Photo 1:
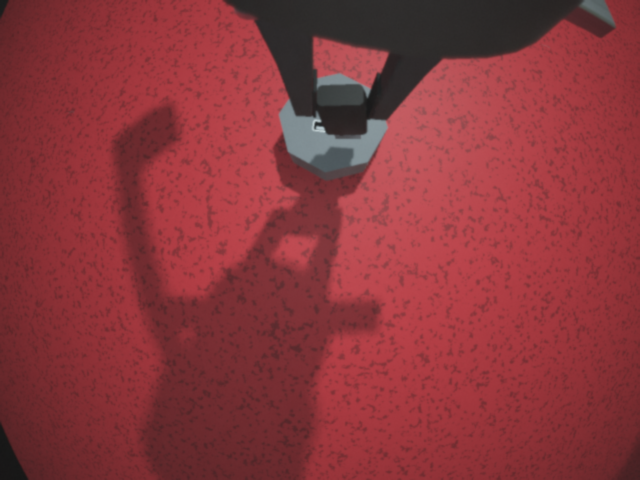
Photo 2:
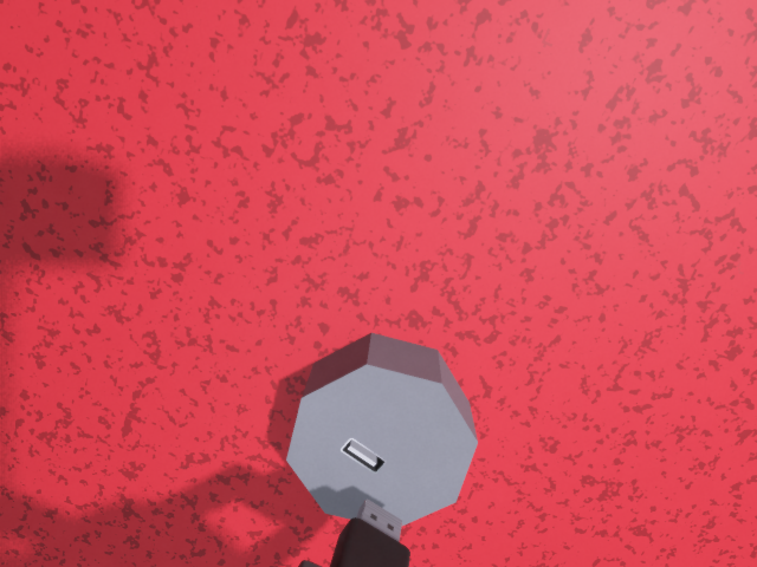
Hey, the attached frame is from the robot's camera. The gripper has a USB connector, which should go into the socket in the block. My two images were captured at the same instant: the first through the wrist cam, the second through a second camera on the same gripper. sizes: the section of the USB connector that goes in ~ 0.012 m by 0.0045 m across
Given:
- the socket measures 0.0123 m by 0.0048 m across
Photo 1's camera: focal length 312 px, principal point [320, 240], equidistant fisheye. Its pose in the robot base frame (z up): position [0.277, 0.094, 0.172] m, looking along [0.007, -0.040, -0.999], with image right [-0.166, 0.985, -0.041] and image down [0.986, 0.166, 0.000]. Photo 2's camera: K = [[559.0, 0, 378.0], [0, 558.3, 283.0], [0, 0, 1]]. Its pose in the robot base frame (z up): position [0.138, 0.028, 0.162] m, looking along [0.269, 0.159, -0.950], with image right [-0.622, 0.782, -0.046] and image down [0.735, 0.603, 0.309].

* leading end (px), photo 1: [348, 134]
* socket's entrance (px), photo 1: [325, 126]
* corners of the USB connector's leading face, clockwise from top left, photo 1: [335, 130], [361, 130], [361, 139], [335, 139]
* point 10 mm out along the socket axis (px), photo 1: [325, 119]
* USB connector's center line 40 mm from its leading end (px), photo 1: [340, 96]
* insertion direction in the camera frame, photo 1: [0.04, 0.00, 1.00]
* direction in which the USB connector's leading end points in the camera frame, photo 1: [0.15, 0.01, 0.99]
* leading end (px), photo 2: [380, 514]
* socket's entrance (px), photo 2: [363, 455]
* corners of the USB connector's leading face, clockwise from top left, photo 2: [366, 497], [403, 520], [394, 531], [358, 509]
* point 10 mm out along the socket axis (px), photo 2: [361, 477]
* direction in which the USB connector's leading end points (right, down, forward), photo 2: [0.14, -0.24, 0.96]
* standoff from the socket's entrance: 10.1 mm
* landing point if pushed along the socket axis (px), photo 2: [382, 490]
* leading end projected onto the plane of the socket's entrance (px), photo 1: [347, 141]
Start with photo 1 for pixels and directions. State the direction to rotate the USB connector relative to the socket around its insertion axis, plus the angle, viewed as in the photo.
clockwise, 6.7°
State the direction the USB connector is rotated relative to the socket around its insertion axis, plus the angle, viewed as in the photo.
counterclockwise, 6.7°
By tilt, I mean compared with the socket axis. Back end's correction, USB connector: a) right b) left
a
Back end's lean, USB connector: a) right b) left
b
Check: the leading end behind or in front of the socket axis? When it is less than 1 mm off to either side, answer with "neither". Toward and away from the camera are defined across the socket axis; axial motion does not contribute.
in front
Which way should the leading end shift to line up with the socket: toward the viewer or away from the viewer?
away
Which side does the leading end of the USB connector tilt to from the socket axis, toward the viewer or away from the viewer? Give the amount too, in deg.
toward, 0.5 deg
